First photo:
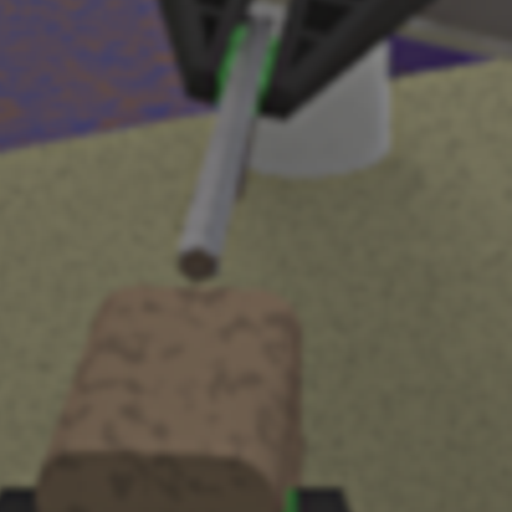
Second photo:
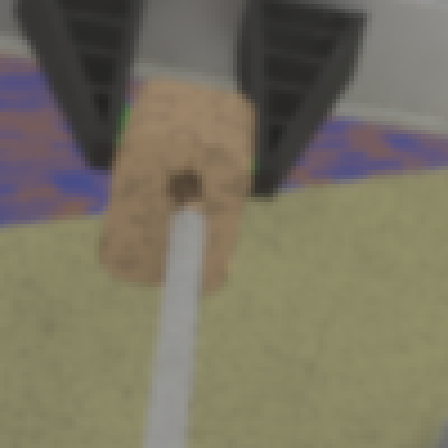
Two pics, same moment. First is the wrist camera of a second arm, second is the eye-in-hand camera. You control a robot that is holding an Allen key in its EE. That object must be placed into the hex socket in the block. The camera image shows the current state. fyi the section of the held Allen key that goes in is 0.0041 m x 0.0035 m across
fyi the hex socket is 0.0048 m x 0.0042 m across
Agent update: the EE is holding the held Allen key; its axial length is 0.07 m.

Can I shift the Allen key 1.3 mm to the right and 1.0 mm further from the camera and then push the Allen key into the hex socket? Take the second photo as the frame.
No. That move goes the wrong way. Tilt the Allen key's back end 2 degrees to the left and 8 degrees nearer to the camera, pivoting on its leading end. Roll it 10 degrees clockwise, as seen from its back end. Move the Allen key 1.3 mm to the left and 1.0 mm further from the camera. Then guide it straight in.
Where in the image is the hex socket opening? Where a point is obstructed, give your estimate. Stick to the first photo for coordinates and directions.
(192, 353)
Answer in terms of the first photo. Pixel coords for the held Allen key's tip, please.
(197, 264)
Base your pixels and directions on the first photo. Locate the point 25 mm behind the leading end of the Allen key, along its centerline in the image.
(225, 154)
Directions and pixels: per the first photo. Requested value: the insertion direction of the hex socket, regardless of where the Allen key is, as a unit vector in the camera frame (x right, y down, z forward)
[-0.05, 0.37, -0.93]
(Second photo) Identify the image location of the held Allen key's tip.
(189, 222)
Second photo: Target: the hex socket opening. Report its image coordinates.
(184, 189)
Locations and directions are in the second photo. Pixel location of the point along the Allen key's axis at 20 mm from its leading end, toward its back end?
(177, 334)
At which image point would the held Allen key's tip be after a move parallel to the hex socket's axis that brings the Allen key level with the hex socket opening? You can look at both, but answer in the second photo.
(196, 183)
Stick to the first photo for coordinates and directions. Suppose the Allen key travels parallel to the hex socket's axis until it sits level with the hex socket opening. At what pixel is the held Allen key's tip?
(176, 342)
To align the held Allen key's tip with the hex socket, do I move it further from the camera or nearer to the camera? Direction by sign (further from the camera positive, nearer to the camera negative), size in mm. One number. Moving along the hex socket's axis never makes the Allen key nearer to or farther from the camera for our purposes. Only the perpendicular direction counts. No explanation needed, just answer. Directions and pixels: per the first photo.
0.7
